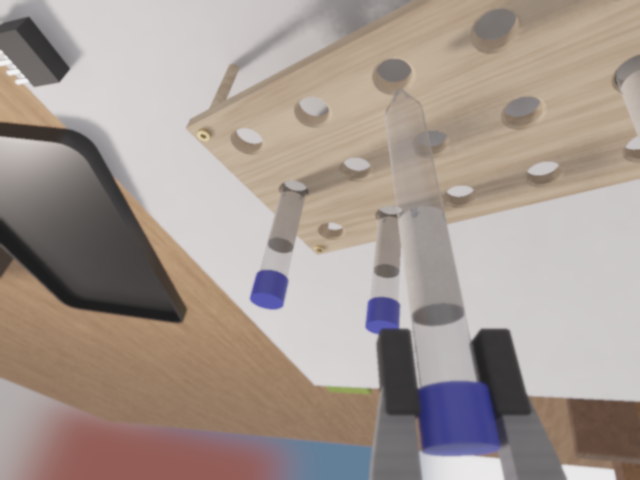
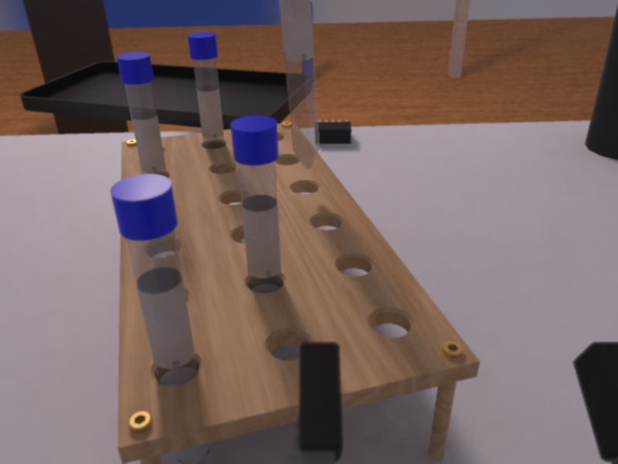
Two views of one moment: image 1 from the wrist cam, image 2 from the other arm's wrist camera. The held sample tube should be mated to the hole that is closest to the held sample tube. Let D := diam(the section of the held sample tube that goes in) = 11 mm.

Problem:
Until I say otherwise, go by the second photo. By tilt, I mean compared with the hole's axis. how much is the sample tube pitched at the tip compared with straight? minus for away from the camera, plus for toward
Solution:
-8°
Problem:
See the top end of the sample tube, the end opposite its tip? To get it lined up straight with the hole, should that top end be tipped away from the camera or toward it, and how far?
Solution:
Away from the camera, 8 degrees.
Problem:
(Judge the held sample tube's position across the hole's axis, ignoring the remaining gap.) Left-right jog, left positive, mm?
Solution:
1 mm
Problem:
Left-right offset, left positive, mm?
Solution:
-1 mm
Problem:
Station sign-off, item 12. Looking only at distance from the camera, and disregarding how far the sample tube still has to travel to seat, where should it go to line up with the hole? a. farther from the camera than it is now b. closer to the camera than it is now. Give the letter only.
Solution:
a
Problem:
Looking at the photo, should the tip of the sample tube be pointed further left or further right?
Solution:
It should be pointed further left.
